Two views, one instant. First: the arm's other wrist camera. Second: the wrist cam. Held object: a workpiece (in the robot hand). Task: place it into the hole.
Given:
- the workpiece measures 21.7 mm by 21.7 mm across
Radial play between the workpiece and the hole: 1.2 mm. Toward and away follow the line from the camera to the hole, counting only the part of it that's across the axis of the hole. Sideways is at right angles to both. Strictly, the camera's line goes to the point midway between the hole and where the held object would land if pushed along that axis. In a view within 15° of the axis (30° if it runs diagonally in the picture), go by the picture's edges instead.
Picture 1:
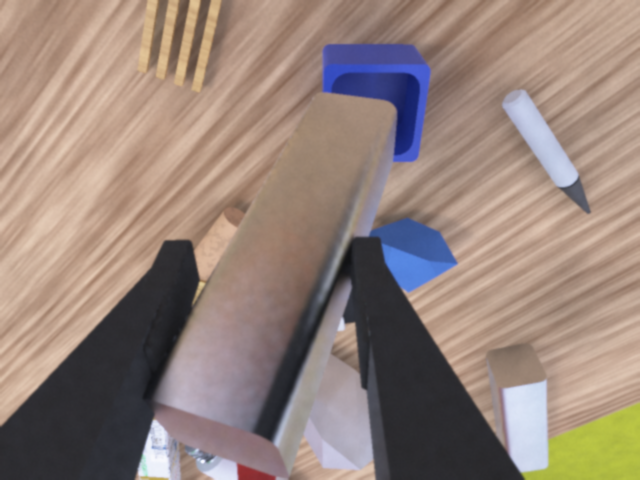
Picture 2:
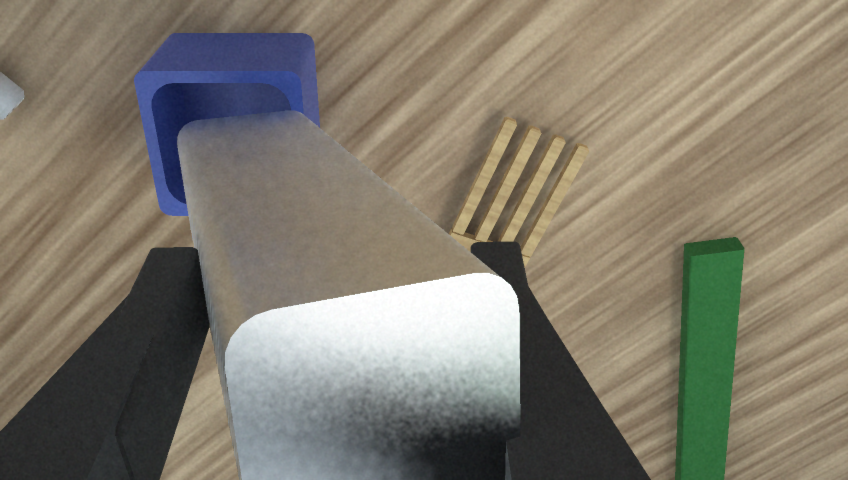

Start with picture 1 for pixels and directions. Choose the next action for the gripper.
Swing the workpiece's back end 21 deg right and 9 deg closer to the camera, pivoting on its tip. Move the workpiece 6.3 mm right and 1.9 mm farther from the camera. Then push it straight in.
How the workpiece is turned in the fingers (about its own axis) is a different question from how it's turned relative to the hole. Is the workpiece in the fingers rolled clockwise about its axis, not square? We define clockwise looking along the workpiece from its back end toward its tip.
no
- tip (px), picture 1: (353, 133)
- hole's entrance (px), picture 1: (373, 116)
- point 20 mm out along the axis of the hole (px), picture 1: (382, 147)
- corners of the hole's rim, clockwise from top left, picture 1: (331, 72), (422, 72), (411, 155), (330, 155)
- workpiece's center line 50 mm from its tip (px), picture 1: (284, 288)
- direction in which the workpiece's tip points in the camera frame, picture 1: [0.30, -0.73, 0.61]
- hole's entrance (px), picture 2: (226, 147)
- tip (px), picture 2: (252, 180)
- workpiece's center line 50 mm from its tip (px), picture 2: (310, 287)
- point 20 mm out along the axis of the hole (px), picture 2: (200, 202)
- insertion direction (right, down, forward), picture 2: [-0.01, -0.53, 0.85]
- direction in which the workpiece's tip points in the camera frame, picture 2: [-0.32, -0.30, 0.90]
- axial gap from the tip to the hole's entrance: 12.1 mm
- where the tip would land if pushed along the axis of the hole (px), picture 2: (263, 148)
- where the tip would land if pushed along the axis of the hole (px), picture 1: (350, 115)
